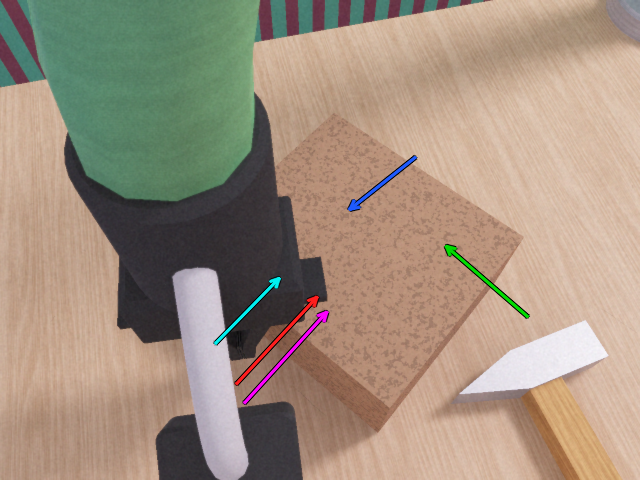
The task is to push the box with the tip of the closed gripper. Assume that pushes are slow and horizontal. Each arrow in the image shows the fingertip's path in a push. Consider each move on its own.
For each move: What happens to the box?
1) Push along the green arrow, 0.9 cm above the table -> It slides, and turns counterclockwise by about 25° (seen from above).
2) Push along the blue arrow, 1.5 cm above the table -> It slides, and turns counterclockwise by about 20° (seen from above).
